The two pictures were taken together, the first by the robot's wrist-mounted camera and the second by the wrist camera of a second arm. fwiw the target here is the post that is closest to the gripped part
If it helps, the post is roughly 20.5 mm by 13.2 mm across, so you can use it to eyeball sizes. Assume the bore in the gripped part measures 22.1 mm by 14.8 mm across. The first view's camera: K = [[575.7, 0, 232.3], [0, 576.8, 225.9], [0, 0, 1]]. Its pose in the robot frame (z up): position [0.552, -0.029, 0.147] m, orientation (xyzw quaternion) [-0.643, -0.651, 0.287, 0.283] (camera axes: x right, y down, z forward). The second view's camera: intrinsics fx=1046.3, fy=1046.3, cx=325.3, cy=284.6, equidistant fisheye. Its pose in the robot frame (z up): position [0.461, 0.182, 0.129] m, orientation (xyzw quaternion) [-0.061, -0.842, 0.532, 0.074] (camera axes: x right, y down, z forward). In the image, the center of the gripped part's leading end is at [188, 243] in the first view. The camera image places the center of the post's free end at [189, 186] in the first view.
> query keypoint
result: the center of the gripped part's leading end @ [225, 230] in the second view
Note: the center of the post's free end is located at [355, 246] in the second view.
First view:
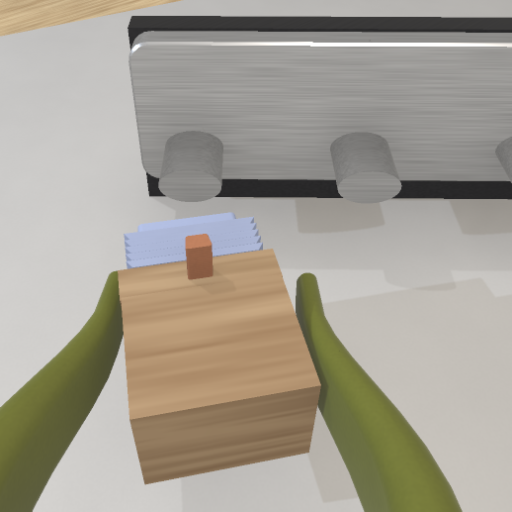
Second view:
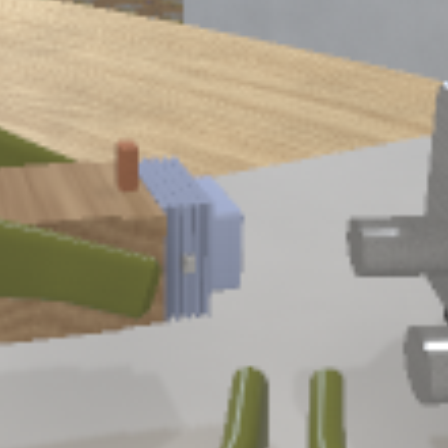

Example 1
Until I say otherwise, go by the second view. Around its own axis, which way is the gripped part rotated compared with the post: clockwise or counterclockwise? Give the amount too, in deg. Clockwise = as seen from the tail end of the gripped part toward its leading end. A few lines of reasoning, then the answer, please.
Across its leading end, its midline runs from [223, 267] to [226, 192]
Matched to the post, that would run from [223, 267] to [226, 192]
So it's rolled about 0°
Answer: 0°

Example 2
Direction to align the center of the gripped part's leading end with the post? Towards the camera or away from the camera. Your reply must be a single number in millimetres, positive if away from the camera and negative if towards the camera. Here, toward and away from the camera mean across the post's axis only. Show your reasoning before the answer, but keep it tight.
The second view: leading end at [225, 230], post at [355, 246]
The first view: leading end at [188, 243], post at [189, 186]
Let g be the gap along the axis, d the offset away from the second view's camera, and s the offset downward in the second view
s ≈ -4.4 mm
In the second view it looks 30.4 mm out along the axis: 0.98 g + 0.22 d = 30.4
In the first view it looks 1.3 mm across the axis (right is positive): -0.86 d + 0.51 s = 1.3
Solving: g = 31.9 mm, d = -4.1 mm
Answer: 4.1

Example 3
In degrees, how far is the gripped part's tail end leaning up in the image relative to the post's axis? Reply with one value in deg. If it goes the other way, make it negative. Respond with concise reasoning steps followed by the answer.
Leading end at [225, 230]
20 mm back along its center line: [141, 238]
If it were straight, that would be at [139, 232]
The difference has a component of 6.3 px down in the image
At about 4.36 px/mm, that's 6.3 / 4.36 = 1.4 mm
Its tail end leans asin(1.4 / 20) = 4° that way, so its leading end points up in the image
Answer: -4

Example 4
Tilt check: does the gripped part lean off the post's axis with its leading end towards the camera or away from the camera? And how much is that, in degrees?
Away, 11°

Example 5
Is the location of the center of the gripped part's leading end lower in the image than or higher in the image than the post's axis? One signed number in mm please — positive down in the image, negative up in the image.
-4.4

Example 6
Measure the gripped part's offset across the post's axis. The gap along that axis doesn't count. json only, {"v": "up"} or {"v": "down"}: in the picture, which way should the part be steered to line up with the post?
{"v": "down"}
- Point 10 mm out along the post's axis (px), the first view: [187, 206]
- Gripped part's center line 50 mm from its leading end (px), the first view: [221, 402]
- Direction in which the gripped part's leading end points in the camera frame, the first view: [-0.19, -0.66, 0.73]
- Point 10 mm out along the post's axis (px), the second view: [315, 247]
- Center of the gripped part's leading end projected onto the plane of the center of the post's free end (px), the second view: [359, 228]
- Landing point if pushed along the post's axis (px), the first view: [195, 172]
